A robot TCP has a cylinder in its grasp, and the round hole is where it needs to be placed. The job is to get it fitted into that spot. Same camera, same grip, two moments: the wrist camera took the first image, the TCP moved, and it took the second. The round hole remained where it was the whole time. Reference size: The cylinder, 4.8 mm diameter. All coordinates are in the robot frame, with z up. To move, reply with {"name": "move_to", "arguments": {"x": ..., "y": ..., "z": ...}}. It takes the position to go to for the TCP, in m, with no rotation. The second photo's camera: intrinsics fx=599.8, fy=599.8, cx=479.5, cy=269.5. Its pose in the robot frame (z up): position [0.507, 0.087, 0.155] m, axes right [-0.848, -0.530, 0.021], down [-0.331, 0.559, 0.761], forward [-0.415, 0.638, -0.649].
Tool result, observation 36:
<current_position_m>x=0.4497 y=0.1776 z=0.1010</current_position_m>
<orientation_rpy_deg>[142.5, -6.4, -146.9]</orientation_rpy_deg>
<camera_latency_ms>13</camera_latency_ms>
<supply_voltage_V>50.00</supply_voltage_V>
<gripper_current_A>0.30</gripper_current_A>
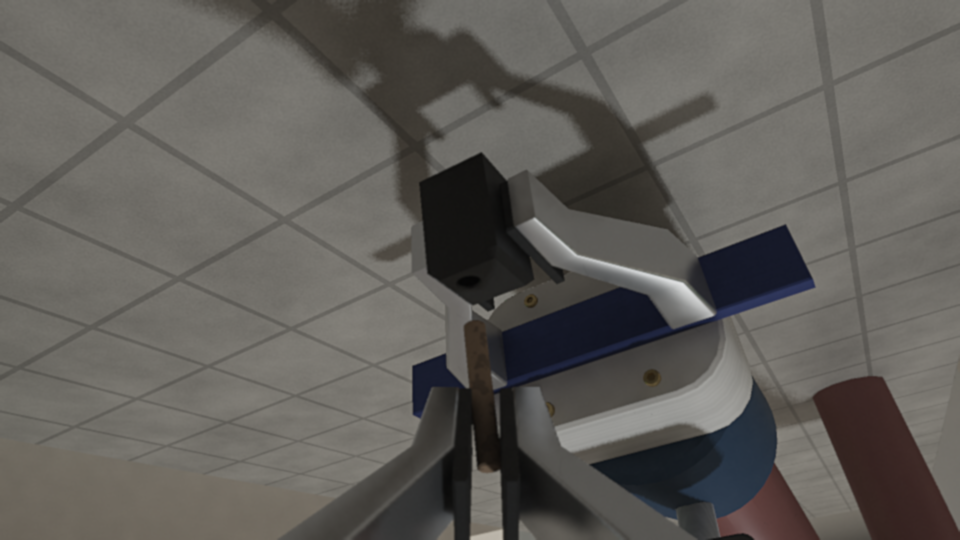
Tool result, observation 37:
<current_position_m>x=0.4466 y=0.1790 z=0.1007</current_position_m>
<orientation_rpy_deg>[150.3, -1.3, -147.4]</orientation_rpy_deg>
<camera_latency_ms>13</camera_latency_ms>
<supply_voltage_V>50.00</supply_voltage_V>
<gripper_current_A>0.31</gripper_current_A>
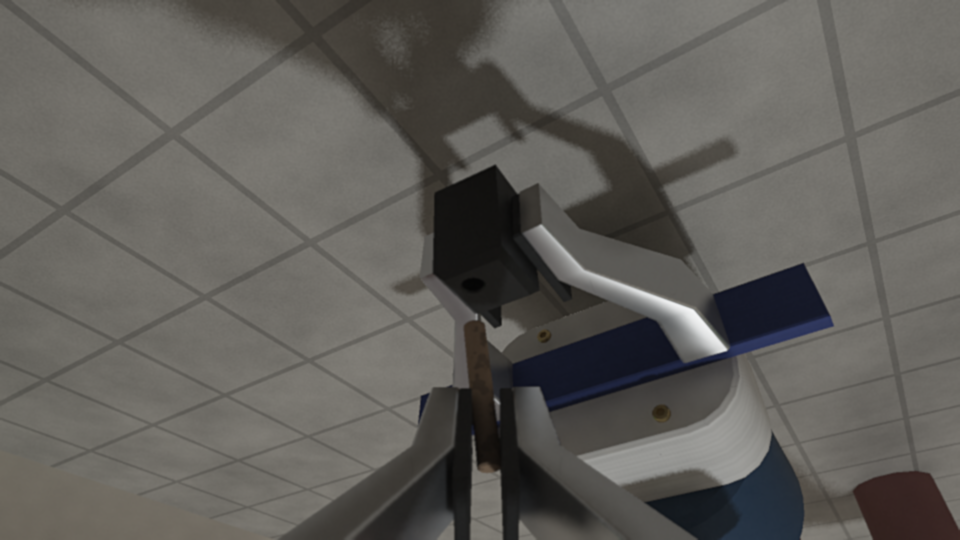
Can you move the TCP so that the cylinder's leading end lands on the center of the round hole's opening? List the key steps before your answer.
Now at x=0.4466 y=0.1790 z=0.1007
Move by x=0.0002 y=-0.0002 z=-0.0108
x: 0.4466 + 0.0002 = 0.4468
y: 0.1790 - 0.0002 = 0.1788
z: 0.1007 - 0.0108 = 0.0899
Answer: {"name": "move_to", "arguments": {"x": 0.4468, "y": 0.1788, "z": 0.0899}}
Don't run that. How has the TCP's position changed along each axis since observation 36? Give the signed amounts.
x=-0.0031 y=0.0014 z=-0.0003
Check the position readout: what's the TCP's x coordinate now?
0.4466
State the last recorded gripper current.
0.31 A
